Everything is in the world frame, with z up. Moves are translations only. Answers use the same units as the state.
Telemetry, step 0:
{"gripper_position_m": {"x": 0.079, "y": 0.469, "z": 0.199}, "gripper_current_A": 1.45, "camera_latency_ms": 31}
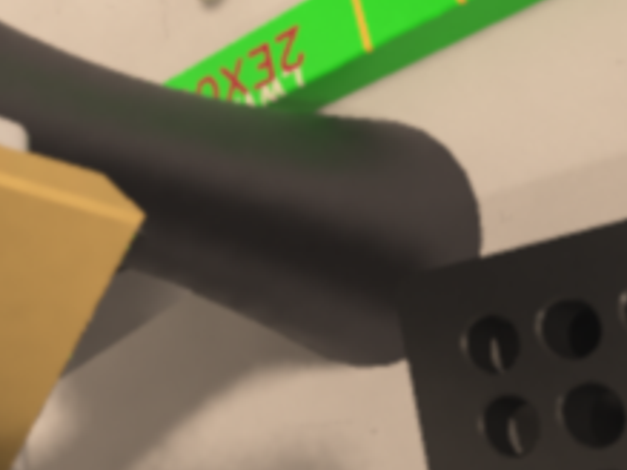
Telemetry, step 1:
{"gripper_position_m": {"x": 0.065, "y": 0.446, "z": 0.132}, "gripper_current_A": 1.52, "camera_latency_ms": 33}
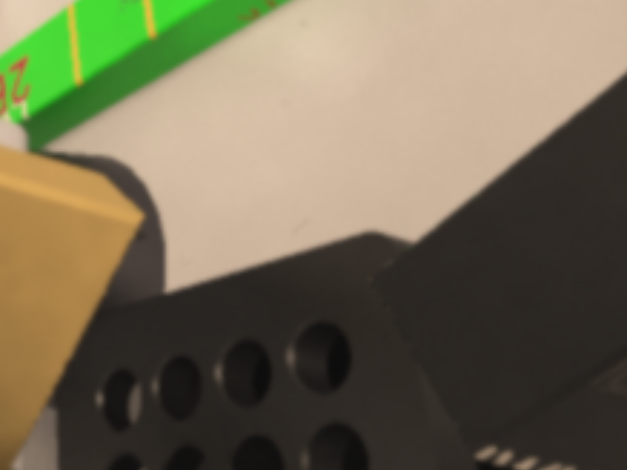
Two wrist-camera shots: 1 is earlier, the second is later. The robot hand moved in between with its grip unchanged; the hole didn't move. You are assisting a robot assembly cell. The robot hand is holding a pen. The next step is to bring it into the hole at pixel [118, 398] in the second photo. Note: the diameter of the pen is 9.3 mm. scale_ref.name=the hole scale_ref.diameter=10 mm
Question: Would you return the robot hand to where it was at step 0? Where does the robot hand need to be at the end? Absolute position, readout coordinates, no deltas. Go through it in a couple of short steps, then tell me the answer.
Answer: Now at {"x": 0.065, "y": 0.446, "z": 0.132}
Move by {"x": 0.014, "y": 0.023, "z": 0.067}
x: 0.065 + 0.014 = 0.079
y: 0.446 + 0.023 = 0.469
z: 0.132 + 0.067 = 0.199
Final answer: {"x": 0.079, "y": 0.469, "z": 0.199}
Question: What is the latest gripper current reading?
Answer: 1.52 A
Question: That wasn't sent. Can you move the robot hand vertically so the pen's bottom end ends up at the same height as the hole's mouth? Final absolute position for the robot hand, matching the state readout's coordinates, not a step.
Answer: {"x": 0.065, "y": 0.446, "z": 0.125}
